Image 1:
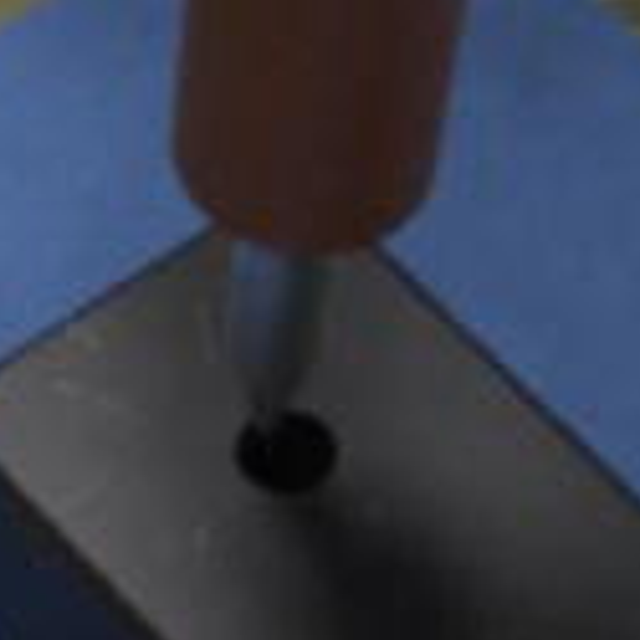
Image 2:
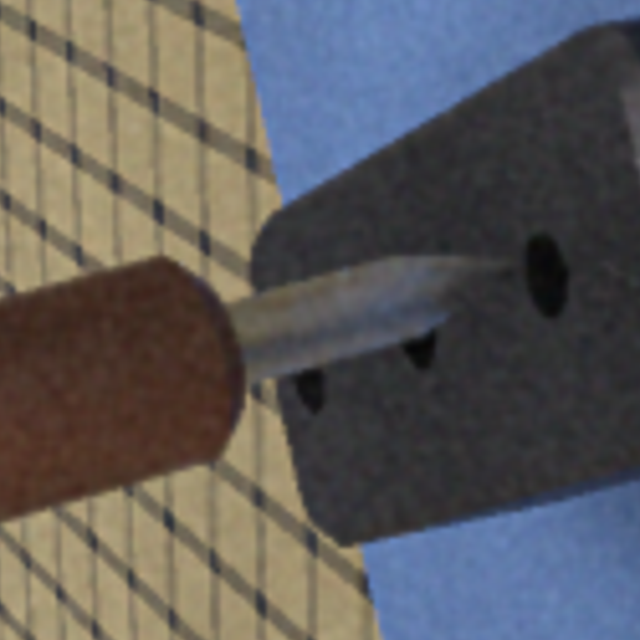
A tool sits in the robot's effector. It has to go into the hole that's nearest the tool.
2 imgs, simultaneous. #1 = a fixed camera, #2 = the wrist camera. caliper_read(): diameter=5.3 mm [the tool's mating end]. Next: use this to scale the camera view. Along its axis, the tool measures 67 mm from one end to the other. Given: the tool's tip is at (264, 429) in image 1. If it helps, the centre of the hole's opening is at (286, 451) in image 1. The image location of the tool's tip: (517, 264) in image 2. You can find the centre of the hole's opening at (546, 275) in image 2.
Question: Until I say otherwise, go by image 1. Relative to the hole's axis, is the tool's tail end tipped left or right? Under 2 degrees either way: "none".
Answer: right
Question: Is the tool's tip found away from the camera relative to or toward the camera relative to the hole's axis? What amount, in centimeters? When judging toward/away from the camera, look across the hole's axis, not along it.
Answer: 0.0 cm
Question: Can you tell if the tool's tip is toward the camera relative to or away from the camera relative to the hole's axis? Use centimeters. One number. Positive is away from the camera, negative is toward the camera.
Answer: 0.0
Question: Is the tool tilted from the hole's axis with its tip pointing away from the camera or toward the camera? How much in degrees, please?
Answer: 0 degrees
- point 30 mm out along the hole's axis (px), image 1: (278, 85)
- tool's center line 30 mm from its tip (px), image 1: (316, 57)
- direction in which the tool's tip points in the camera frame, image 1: [-0.10, 0.50, 0.86]
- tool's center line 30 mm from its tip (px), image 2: (83, 387)
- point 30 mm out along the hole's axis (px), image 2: (114, 354)
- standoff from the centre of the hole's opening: 0.2 cm
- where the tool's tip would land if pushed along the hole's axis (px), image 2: (547, 259)
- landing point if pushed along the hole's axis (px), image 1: (264, 452)
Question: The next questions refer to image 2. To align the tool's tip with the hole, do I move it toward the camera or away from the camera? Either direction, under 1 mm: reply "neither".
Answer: neither
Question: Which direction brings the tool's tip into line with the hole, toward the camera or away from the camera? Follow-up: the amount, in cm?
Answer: away, 0.1 cm
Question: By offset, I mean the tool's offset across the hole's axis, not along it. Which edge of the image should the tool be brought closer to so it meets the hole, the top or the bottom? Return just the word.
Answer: bottom
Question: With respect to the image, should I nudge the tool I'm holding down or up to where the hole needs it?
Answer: down
